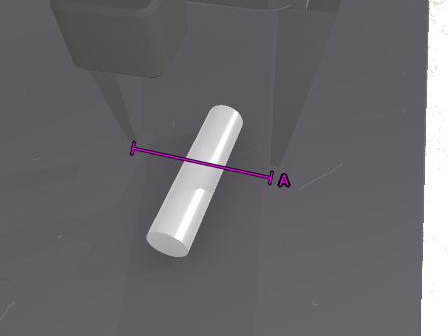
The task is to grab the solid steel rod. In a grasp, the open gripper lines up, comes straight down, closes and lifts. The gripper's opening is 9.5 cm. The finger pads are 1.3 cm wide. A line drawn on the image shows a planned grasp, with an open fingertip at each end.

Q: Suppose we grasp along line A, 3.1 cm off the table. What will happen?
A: The fingers miss it, and close on air.
